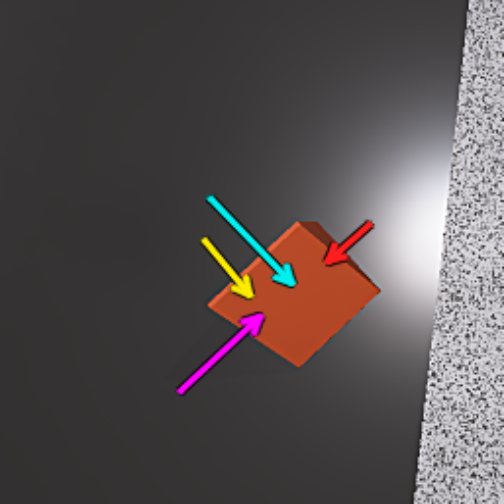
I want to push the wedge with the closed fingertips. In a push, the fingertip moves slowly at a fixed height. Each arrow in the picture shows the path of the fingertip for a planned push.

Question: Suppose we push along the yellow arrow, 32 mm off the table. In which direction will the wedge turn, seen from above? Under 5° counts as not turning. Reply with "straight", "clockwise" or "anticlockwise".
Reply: anticlockwise
